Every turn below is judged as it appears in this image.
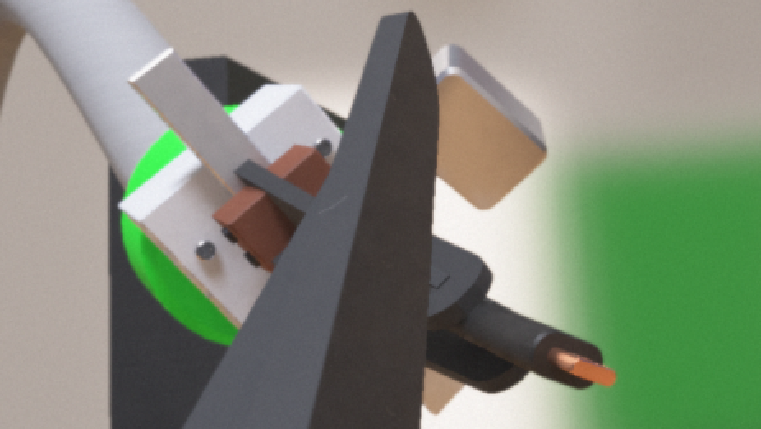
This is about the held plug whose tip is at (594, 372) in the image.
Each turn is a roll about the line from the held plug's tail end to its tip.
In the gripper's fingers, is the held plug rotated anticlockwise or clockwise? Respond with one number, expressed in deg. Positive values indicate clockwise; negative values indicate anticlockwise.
-26
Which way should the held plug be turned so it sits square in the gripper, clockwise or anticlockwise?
clockwise
